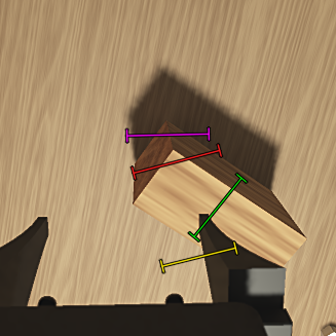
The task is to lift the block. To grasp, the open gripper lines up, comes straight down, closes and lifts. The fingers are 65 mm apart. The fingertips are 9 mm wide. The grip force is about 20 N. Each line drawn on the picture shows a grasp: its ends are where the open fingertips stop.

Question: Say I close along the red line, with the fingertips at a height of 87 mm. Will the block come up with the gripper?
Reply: No.
